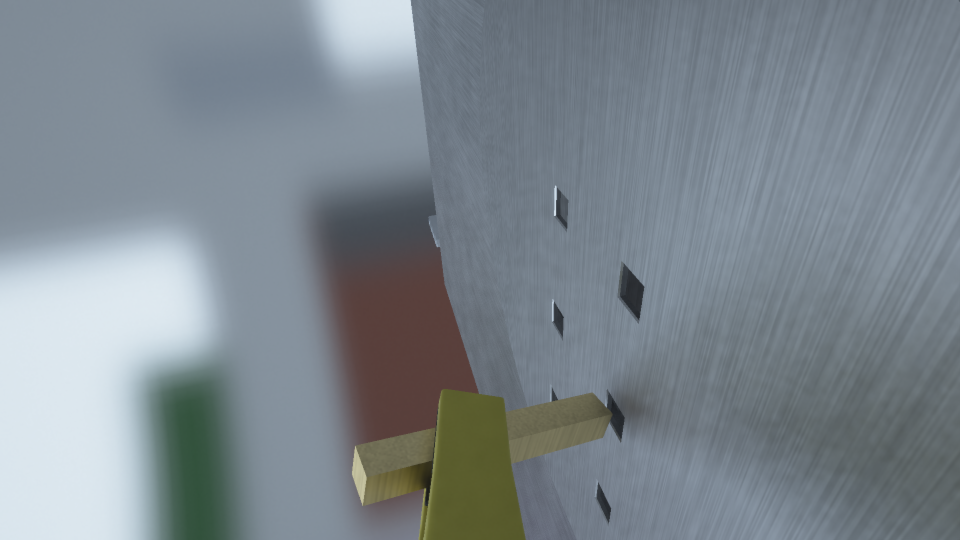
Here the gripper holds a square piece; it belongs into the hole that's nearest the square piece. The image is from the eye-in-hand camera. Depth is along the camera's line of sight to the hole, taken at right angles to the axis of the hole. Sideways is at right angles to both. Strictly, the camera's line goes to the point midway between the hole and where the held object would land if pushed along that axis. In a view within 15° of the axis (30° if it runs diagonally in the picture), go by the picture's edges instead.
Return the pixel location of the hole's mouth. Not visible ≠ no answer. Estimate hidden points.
(613, 415)
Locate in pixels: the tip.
(597, 414)
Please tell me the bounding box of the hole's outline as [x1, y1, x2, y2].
[604, 390, 623, 441]
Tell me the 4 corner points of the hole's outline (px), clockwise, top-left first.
(607, 390), (623, 417), (620, 441), (604, 413)
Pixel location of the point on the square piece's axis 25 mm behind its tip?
(518, 435)
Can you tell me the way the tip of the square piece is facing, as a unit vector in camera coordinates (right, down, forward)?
[0.87, -0.06, 0.49]
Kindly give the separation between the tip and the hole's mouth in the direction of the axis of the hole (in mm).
3.9
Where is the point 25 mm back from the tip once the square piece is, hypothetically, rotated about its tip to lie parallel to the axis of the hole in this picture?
(506, 437)
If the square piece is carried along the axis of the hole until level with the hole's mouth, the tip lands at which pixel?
(611, 411)
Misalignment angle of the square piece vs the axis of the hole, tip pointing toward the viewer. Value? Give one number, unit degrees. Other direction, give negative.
-21
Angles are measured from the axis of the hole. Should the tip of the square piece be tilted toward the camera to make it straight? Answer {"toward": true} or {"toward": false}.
{"toward": true}
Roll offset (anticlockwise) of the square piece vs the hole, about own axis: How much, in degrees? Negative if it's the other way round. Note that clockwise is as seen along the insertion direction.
+2
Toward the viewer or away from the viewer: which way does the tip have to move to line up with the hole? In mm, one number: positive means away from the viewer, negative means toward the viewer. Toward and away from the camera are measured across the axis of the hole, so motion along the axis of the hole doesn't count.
-0.8
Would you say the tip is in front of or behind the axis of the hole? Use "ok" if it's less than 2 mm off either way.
ok
